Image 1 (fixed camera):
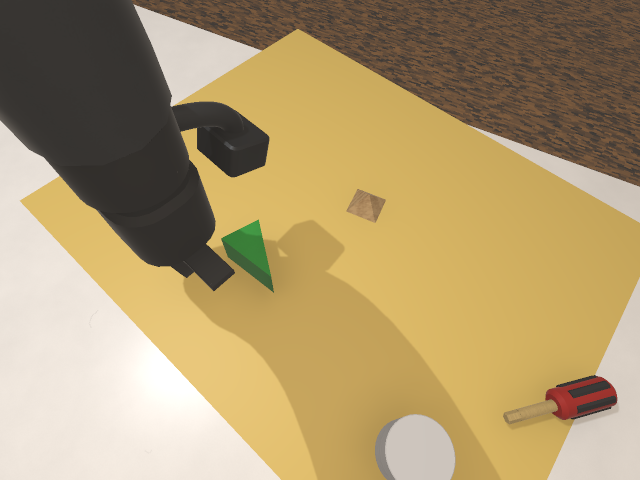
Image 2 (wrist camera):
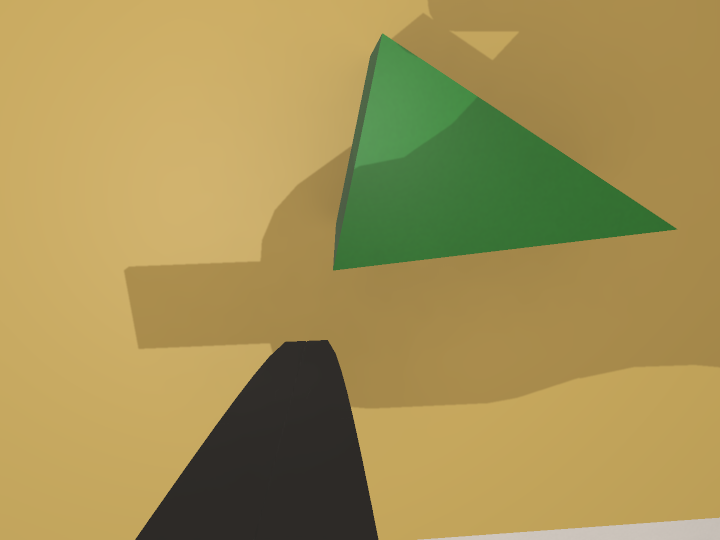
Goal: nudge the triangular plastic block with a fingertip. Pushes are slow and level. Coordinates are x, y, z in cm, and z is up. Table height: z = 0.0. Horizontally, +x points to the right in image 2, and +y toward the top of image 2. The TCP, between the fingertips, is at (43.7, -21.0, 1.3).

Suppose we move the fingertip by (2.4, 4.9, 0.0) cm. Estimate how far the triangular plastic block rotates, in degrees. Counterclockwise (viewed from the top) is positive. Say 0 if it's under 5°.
-45

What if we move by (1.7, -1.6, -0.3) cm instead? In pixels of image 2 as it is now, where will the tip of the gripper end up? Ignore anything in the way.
(383, 426)
